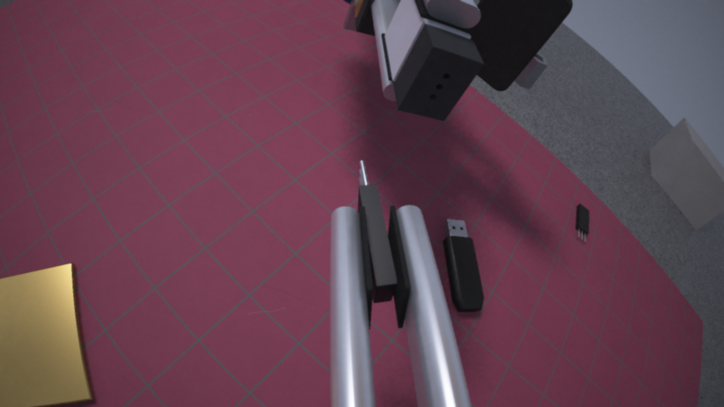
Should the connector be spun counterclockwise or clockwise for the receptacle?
Clockwise
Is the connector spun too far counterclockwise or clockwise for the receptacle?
Counterclockwise
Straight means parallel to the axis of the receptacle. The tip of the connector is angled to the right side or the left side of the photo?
It is angled to the left side.
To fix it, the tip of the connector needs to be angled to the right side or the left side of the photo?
It needs to be angled to the right side.
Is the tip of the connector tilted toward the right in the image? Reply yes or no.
no
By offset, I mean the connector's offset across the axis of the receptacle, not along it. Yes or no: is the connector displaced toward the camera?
No
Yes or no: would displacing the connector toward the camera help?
Yes
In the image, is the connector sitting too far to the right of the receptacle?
No
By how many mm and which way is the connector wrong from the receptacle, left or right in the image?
23 mm left
